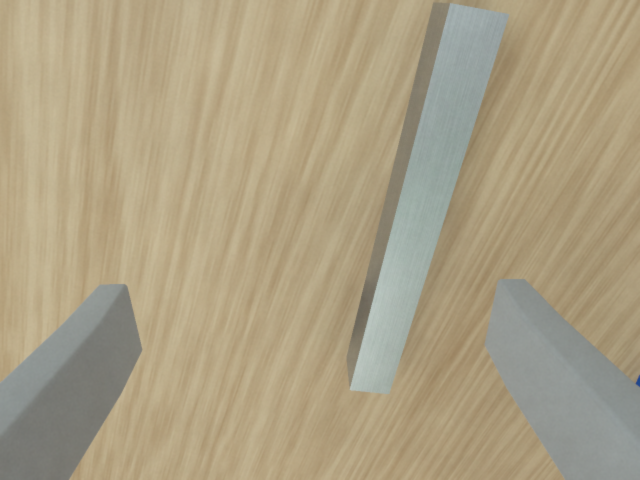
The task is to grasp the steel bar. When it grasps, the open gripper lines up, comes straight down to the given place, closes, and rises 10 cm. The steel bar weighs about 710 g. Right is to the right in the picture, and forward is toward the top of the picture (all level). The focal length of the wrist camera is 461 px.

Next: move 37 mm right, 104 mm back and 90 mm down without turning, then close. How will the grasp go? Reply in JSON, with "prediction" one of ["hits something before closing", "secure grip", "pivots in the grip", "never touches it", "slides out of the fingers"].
{"prediction": "pivots in the grip"}

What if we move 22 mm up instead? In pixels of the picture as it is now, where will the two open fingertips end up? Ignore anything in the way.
(102, 379) and (524, 373)

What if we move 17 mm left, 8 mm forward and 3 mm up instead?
(57, 303) and (432, 298)

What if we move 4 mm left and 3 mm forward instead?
(118, 310) and (477, 305)
